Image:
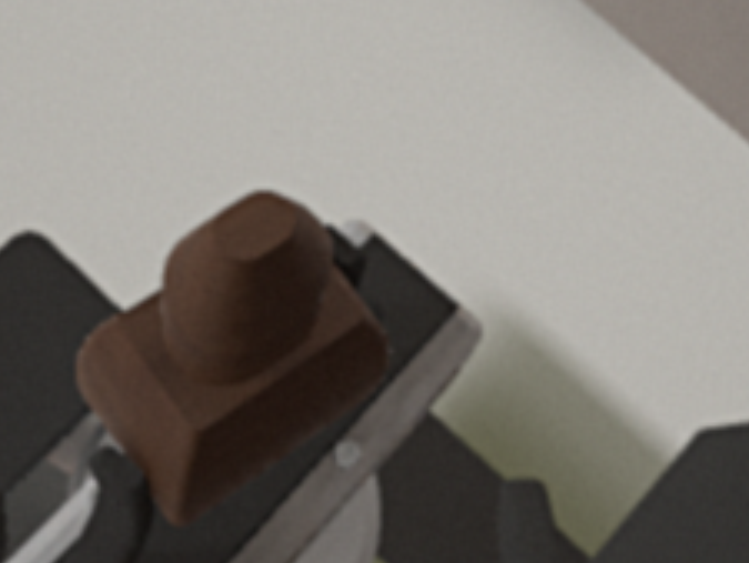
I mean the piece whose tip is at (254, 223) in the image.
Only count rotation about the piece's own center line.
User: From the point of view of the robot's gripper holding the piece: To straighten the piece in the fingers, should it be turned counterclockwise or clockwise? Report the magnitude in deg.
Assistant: clockwise, 12°
